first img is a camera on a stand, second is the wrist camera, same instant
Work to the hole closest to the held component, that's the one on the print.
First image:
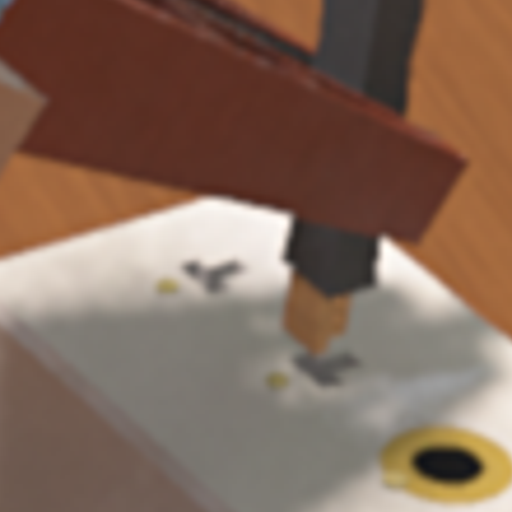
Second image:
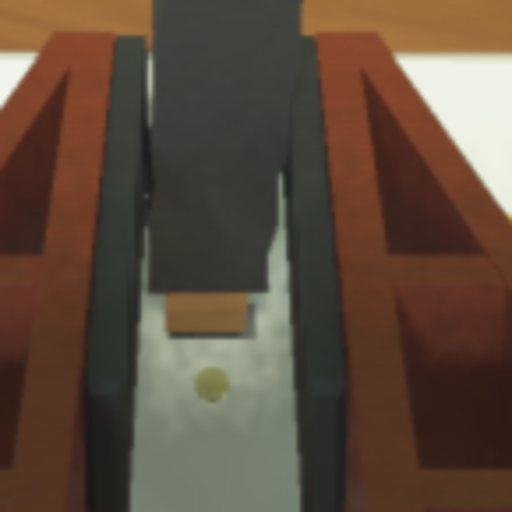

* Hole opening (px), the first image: (330, 366)
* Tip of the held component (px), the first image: (318, 336)
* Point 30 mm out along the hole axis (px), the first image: (360, 58)
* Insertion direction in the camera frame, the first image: [-0.07, 0.85, 0.52]
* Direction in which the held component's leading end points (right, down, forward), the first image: [-0.13, 0.84, 0.52]
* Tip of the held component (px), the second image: (203, 295)
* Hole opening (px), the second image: (212, 297)
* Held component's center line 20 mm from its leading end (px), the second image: (215, 135)
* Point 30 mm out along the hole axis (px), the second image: (212, 67)
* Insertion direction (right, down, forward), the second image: [0.00, 0.57, 0.82]
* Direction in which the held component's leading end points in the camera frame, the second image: [-0.04, 0.61, 0.79]
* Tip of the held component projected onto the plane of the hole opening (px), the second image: (203, 314)
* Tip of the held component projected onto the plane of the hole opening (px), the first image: (315, 366)
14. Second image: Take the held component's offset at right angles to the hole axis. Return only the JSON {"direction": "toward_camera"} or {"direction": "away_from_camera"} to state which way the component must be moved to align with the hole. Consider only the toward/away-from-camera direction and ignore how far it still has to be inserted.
{"direction": "away_from_camera"}
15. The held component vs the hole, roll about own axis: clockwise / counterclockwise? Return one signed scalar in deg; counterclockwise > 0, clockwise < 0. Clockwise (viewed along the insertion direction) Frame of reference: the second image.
1.8
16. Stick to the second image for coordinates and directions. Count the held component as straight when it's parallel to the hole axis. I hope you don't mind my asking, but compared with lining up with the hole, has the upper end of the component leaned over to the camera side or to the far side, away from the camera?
Far side
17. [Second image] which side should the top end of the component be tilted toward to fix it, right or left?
left
